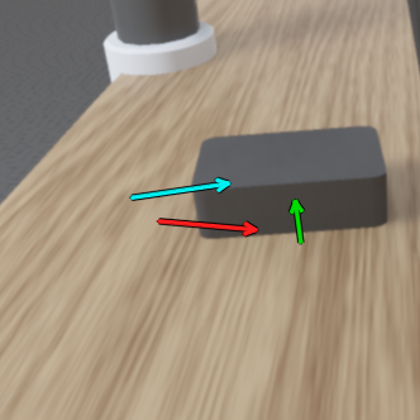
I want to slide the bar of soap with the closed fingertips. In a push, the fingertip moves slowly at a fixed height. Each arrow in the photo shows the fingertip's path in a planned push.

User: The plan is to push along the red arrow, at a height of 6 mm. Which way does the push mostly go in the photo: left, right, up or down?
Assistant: right

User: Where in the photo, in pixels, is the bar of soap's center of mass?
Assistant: (290, 179)

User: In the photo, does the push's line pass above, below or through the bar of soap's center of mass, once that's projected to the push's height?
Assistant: Below it

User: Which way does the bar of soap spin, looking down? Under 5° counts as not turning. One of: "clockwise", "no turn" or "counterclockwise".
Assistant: counterclockwise
